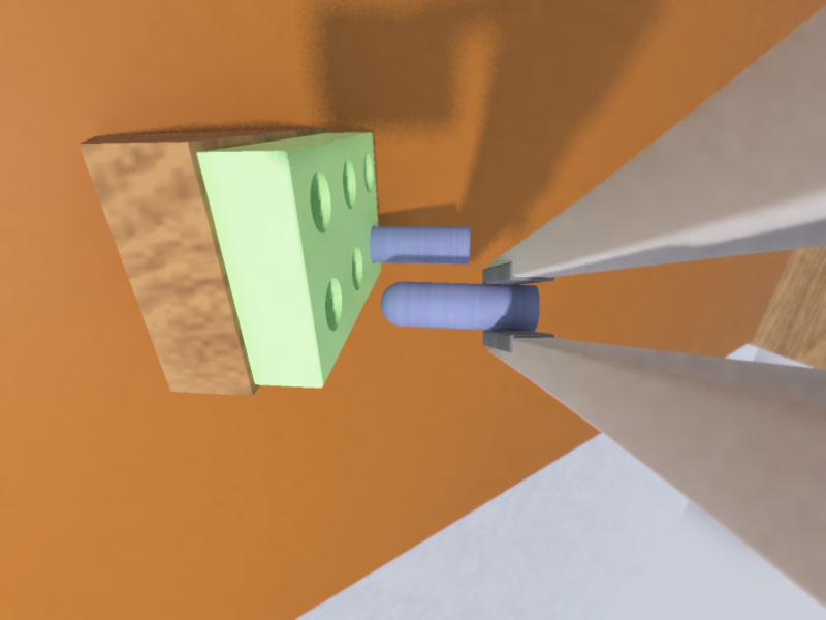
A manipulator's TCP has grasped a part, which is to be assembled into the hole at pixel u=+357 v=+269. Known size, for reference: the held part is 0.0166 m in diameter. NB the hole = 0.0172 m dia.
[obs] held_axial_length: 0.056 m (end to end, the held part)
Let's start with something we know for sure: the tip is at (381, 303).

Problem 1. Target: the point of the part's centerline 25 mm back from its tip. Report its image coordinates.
(448, 305)
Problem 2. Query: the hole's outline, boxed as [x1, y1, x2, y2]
[351, 247, 362, 290]
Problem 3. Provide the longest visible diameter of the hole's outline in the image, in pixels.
44 px
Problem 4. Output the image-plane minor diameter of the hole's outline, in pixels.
11 px
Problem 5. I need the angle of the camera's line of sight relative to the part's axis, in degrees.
80°
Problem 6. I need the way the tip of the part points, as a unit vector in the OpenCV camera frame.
[-1.00, -0.04, 0.09]
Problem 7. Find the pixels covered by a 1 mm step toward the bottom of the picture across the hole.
2.5
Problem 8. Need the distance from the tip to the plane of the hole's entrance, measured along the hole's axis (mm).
11 mm
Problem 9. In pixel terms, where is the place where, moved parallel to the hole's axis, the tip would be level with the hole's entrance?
(352, 302)
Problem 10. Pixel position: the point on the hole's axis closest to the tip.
(385, 269)
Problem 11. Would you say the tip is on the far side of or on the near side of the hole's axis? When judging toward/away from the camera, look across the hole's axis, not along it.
Near side
